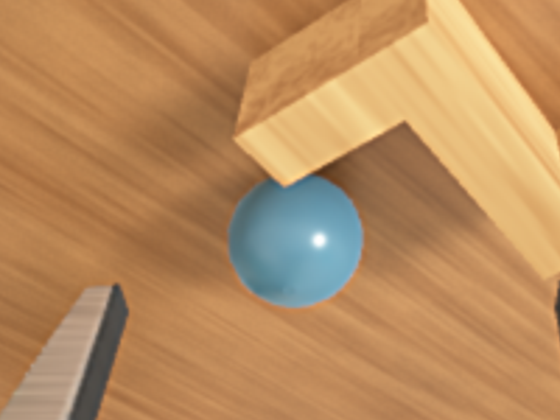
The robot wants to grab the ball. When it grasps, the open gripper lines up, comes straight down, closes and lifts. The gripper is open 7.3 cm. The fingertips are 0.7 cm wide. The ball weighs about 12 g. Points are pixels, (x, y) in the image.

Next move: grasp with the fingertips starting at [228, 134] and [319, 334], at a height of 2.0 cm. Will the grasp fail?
No.
